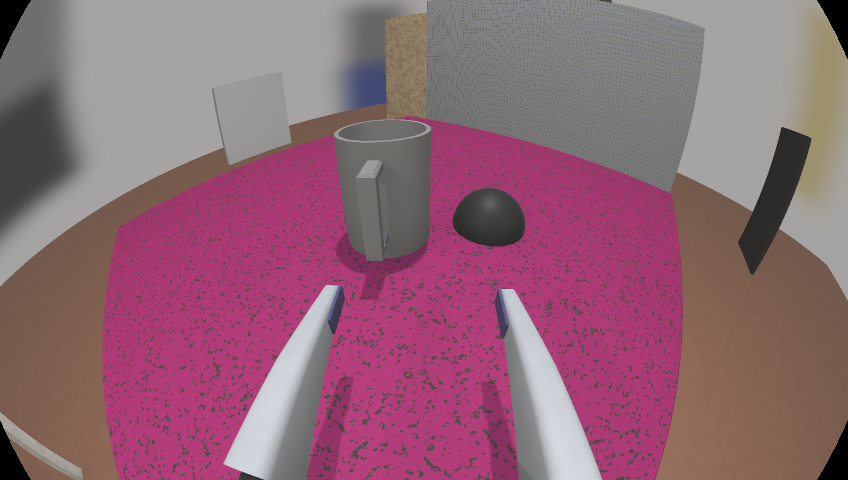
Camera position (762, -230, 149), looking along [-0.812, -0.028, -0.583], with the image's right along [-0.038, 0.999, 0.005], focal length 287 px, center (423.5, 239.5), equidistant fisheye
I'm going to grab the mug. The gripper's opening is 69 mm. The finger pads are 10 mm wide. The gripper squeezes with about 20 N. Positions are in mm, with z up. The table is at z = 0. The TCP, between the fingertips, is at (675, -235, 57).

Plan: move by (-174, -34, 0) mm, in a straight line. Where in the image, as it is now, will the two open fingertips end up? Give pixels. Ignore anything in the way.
(359, 159) and (429, 158)

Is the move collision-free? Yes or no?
No

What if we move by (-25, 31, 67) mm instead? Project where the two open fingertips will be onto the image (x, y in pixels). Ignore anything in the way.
(413, 125) and (576, 138)

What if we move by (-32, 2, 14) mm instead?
(358, 228) and (494, 230)

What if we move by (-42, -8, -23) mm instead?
(354, 267) and (466, 269)
